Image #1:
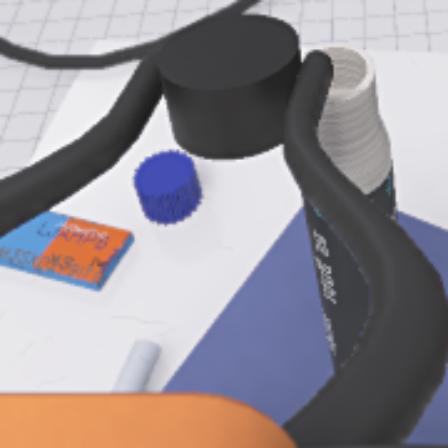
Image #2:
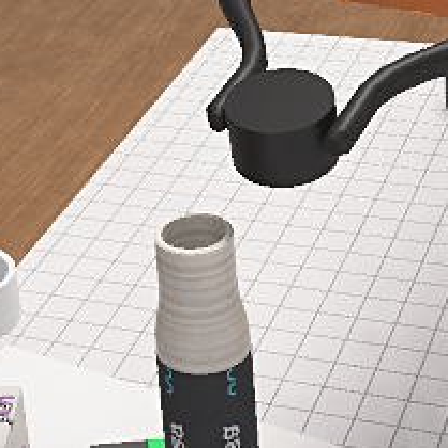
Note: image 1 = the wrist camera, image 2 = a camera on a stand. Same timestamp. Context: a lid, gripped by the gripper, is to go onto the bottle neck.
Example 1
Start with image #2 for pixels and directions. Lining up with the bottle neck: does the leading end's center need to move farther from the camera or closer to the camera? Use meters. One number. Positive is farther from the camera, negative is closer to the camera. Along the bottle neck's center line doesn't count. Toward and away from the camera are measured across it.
-0.0132
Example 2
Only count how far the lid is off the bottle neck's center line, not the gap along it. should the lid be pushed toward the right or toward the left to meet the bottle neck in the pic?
toward the left
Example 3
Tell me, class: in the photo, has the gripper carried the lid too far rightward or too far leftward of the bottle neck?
It has carried it too far rightward.
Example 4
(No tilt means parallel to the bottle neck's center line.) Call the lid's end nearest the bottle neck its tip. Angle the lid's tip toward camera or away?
toward
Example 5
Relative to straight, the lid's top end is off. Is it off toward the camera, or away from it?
toward
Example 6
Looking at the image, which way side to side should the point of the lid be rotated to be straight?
Left
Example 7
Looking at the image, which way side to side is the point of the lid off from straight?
Right
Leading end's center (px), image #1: (241, 118)
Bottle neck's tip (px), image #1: (332, 71)
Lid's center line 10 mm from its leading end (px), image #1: (233, 70)
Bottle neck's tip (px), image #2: (193, 232)
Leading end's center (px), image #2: (286, 154)
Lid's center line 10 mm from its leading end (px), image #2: (281, 116)
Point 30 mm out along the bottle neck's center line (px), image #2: (182, 100)
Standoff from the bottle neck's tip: 0.0096 m
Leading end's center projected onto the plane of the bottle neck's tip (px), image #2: (288, 195)
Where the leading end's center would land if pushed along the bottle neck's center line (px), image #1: (249, 155)
